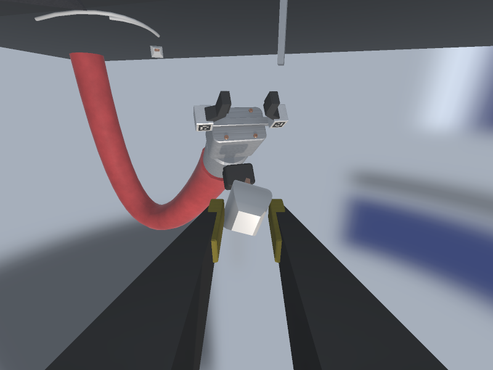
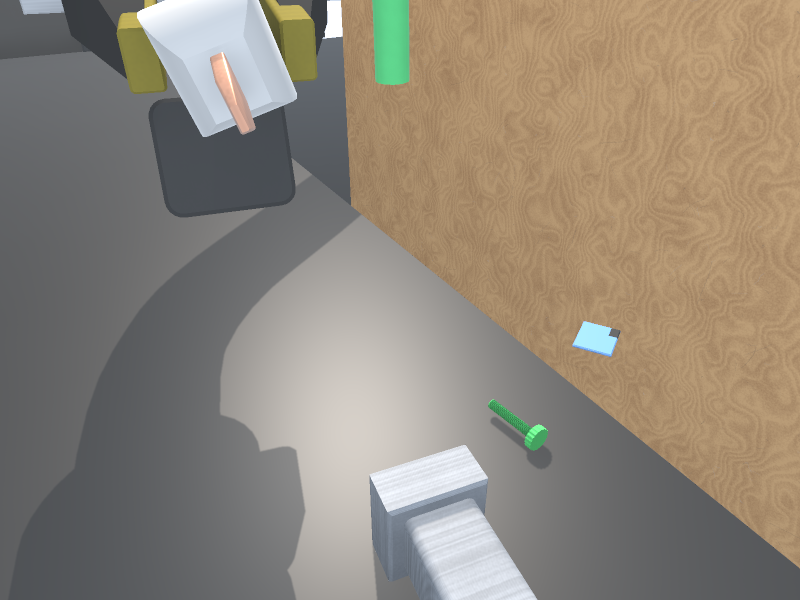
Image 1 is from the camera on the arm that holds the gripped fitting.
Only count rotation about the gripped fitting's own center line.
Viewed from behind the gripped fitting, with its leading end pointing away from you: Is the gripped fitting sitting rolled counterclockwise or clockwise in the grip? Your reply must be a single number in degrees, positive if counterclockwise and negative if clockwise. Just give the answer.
-18

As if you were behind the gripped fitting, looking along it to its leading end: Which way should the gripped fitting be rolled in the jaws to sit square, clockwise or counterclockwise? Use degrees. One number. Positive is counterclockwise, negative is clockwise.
18

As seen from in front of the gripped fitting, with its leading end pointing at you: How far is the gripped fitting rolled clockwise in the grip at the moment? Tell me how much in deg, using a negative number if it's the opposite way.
-18
